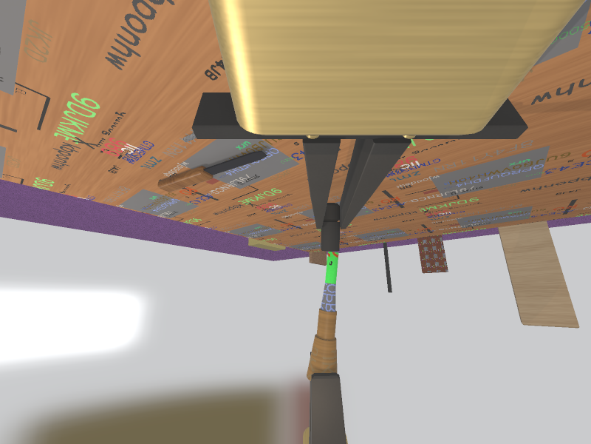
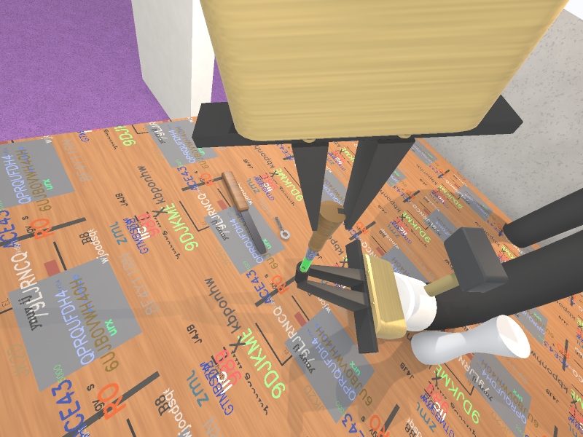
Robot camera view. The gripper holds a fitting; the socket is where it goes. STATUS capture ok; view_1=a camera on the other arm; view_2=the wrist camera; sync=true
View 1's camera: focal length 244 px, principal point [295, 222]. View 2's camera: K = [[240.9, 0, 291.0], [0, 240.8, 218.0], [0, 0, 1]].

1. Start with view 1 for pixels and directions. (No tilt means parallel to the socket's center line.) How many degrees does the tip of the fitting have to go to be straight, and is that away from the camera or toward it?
11°, toward the camera
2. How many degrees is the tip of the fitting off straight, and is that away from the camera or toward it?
11°, away from the camera
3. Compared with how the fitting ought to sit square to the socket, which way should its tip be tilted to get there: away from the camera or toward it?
Toward it
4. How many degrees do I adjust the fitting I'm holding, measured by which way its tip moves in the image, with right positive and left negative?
-5°
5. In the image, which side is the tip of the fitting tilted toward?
Right
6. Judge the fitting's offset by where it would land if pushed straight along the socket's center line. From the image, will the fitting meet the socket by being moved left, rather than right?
Yes
